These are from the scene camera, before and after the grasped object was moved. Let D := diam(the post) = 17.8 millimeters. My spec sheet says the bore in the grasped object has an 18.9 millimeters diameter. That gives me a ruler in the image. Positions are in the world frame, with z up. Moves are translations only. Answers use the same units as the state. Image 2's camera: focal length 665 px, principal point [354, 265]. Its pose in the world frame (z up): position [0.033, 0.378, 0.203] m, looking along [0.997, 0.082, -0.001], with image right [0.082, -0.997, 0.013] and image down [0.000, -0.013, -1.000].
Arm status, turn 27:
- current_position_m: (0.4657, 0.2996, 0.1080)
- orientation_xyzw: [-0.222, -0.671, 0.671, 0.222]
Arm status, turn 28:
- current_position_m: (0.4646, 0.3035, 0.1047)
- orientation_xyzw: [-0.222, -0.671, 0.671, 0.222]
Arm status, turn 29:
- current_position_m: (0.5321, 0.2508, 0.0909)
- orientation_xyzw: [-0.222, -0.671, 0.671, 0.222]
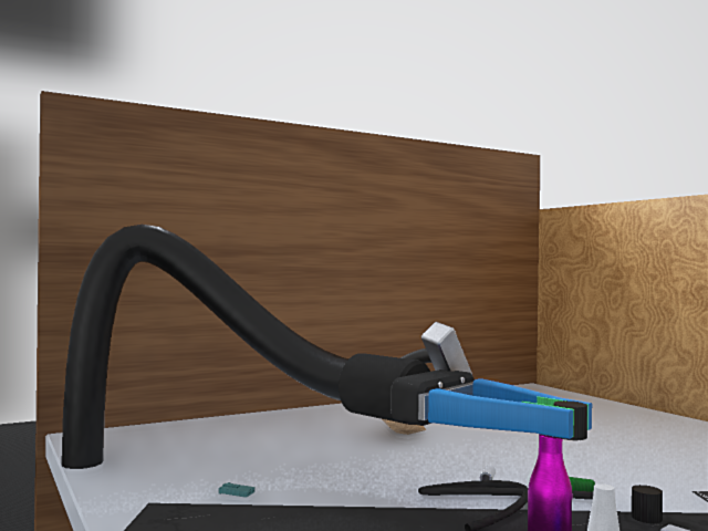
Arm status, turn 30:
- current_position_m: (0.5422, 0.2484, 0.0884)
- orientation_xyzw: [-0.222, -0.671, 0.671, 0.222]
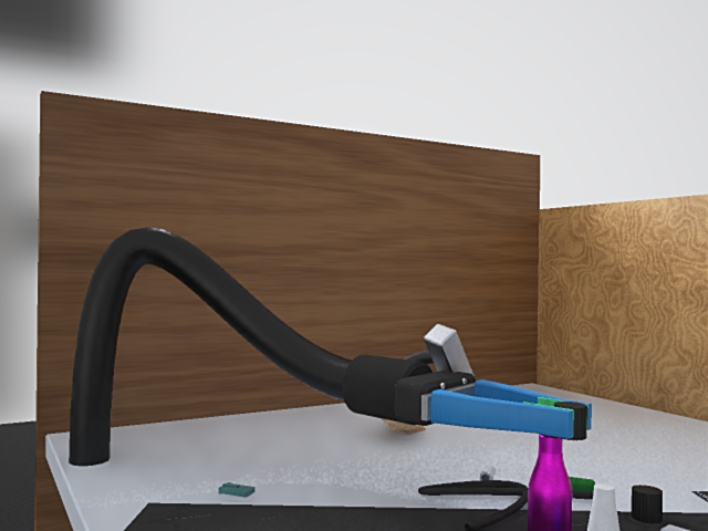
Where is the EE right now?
(0.5422, 0.2484, 0.0884)
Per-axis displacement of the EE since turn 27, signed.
(0.0765, -0.0512, -0.0196)
